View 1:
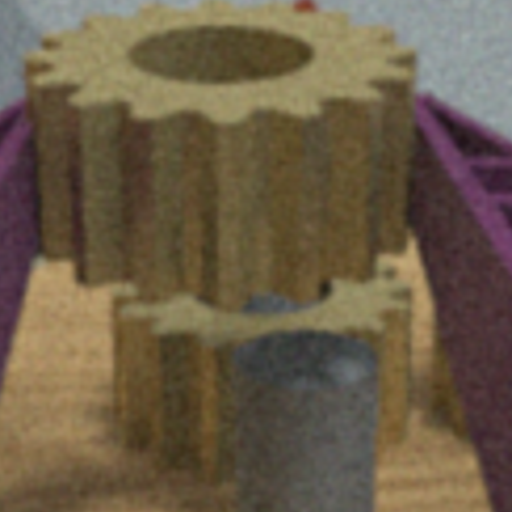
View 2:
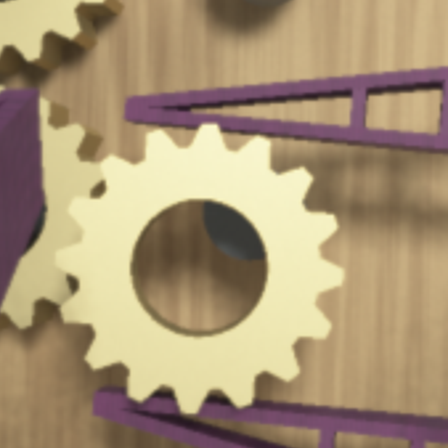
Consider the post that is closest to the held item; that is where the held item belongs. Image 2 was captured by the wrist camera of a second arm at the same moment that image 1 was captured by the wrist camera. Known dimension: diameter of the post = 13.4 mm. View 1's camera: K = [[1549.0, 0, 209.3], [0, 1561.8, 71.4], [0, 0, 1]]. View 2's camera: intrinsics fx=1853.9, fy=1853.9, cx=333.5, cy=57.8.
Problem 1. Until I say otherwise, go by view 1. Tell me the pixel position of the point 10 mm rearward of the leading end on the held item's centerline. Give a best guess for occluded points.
[221, 123]
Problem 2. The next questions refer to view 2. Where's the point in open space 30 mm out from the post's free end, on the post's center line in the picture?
[231, 209]
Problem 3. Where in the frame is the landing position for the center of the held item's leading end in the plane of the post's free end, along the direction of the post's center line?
[211, 264]
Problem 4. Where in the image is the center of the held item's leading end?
[202, 265]
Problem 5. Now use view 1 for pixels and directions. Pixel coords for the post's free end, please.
[305, 357]
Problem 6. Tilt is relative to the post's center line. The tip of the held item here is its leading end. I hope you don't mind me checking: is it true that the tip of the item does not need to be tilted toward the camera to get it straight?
No
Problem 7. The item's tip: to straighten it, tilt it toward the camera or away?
Toward, by 5°.
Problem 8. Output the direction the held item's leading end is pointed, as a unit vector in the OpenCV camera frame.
[0.01, 0.95, 0.32]
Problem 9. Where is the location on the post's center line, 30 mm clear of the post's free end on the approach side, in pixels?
[306, 41]
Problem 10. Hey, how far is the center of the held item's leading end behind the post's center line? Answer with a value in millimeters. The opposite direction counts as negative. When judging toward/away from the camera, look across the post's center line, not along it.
5
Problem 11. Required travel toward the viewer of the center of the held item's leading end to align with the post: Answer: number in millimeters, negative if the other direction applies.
5
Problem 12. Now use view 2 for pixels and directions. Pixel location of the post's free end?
[250, 212]
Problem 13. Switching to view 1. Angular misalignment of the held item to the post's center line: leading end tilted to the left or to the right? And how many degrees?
0°
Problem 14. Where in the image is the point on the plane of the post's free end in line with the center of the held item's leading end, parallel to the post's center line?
[223, 337]
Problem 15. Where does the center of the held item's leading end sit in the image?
[221, 223]
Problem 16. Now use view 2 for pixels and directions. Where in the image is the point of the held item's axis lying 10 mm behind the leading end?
[200, 266]
